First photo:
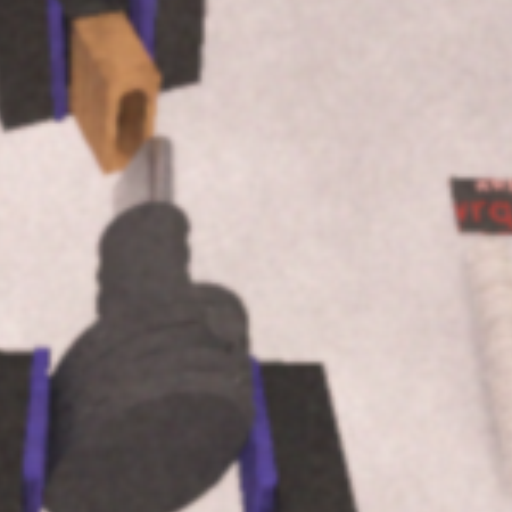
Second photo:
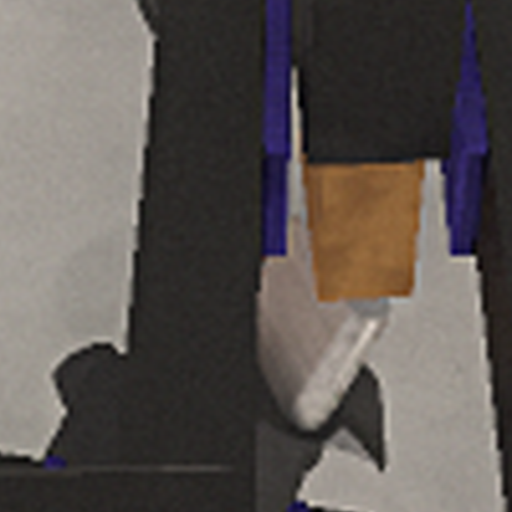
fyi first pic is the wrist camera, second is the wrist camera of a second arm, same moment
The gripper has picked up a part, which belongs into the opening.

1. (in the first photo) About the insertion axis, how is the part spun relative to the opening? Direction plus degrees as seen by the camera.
CW 23°
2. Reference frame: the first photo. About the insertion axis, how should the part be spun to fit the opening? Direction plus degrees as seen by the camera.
CCW 23°
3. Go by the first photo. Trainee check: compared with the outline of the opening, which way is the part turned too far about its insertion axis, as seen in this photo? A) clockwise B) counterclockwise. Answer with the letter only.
A
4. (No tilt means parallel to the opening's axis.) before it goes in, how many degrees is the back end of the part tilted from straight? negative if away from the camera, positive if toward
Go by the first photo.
+8°
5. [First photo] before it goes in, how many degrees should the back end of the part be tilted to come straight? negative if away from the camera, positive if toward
-8°
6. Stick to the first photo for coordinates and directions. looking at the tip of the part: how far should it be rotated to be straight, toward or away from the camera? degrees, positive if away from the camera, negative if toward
-8°
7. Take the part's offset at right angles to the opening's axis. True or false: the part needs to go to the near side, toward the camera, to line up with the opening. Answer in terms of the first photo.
True
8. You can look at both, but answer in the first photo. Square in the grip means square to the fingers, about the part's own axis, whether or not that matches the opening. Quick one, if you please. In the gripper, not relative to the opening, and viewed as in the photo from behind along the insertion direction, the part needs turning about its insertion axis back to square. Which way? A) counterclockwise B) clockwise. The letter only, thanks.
A
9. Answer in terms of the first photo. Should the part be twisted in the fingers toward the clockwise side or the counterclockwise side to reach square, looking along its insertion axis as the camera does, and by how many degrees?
the counterclockwise side, 23 degrees
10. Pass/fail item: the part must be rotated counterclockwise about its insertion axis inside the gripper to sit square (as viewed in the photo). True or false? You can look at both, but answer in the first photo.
True
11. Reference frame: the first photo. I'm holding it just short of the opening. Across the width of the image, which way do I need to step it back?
To the right.
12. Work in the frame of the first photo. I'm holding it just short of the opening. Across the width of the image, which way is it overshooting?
To the left.
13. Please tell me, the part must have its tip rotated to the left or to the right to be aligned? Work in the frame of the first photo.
To the left.
